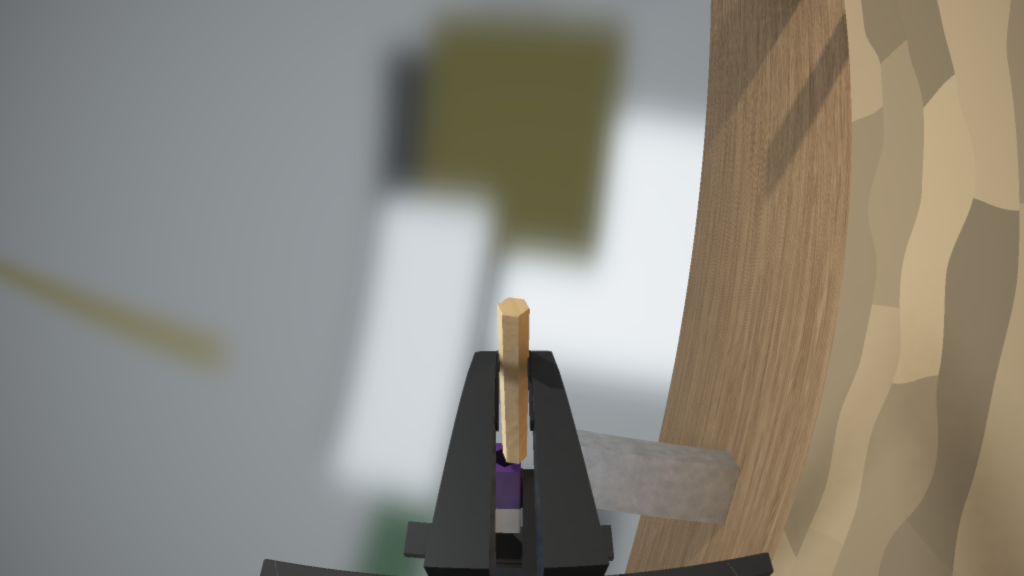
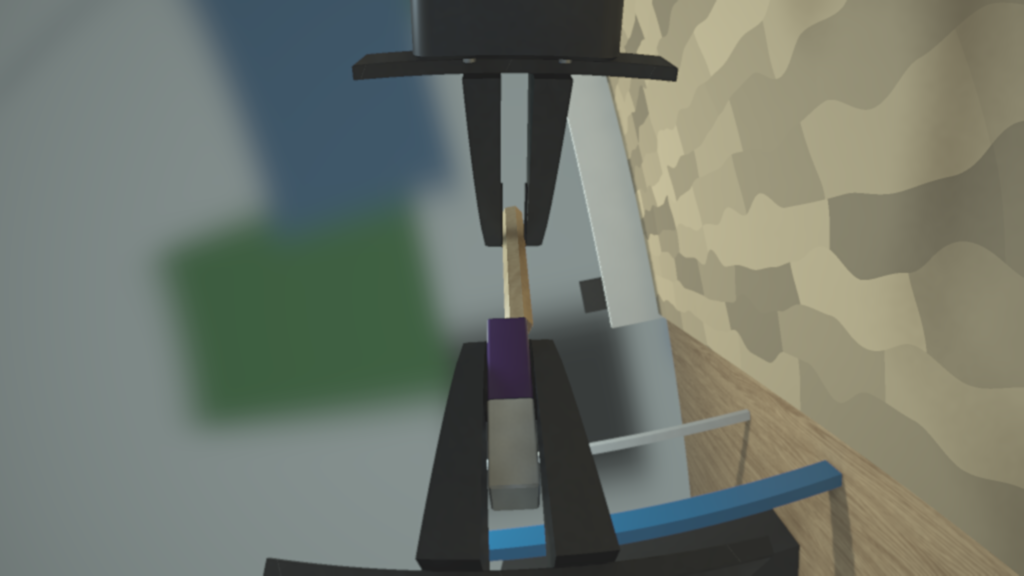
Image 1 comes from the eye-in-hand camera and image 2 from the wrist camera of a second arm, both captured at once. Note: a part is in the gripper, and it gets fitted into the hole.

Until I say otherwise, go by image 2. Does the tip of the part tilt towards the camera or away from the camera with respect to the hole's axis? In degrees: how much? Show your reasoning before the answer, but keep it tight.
Tip at (519, 327)
50 mm back along its center line: (514, 249)
If it were straight, that would be at (514, 249)
The difference has a component of 0.0 px towards the camera
At about 1.88 px/mm, that's 0.0 / 1.88 = 0.0 mm
Its rear end leans asin(0.0 / 50) = 0° that way
So: 0 degrees
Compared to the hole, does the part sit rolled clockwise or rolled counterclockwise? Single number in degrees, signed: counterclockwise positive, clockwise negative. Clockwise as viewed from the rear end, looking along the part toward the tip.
+19
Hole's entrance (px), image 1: (505, 457)
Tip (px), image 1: (514, 454)
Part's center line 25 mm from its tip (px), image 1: (514, 419)
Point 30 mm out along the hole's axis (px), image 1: (503, 415)
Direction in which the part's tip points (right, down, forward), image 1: [-0.01, 0.79, 0.61]
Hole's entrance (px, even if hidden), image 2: (507, 333)
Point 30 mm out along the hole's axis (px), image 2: (505, 281)
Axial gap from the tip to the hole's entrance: 2.6 mm
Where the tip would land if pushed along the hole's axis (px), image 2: (519, 332)
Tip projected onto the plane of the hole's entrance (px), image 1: (514, 458)
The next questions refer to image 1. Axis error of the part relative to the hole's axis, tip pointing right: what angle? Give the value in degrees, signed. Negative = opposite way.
0
